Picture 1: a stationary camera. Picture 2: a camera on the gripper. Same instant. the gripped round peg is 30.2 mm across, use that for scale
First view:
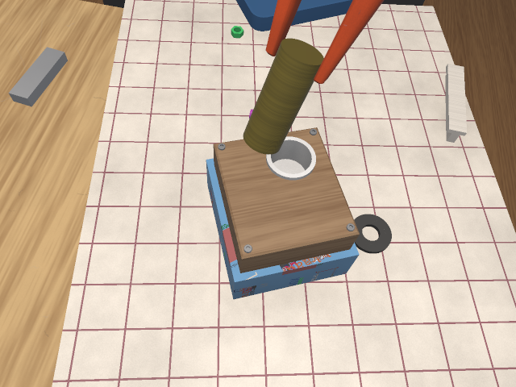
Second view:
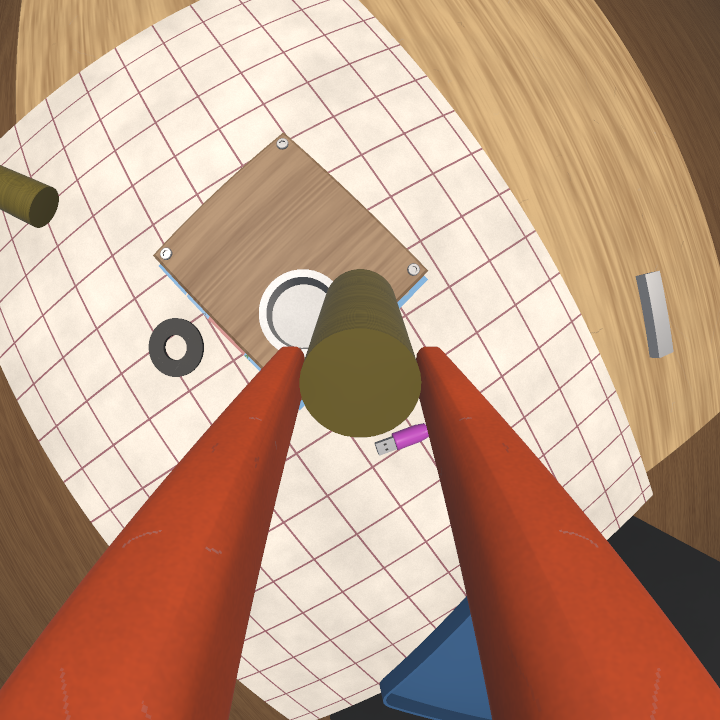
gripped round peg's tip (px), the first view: (261, 140)
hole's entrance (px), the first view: (291, 156)
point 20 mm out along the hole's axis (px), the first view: (295, 140)
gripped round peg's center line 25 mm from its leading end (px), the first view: (273, 115)
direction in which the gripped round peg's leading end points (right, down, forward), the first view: [-0.34, 0.67, 0.66]
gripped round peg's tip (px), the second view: (360, 304)
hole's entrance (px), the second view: (302, 312)
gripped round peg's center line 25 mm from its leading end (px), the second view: (360, 321)
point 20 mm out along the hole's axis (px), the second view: (301, 309)
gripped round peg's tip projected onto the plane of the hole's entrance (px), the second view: (358, 305)
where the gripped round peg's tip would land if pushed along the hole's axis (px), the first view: (261, 145)
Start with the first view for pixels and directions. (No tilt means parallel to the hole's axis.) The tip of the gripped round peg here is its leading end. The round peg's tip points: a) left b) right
a
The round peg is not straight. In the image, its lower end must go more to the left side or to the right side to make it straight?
right
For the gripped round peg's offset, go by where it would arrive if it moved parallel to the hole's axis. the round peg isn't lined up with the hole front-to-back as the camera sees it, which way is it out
back, away from the camera
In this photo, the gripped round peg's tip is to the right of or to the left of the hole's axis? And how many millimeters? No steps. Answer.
24 mm left
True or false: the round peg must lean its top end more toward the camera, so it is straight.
True
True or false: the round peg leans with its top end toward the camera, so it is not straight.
False
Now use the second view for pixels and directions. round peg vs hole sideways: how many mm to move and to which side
25 mm, left
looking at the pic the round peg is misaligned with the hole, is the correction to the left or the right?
to the left
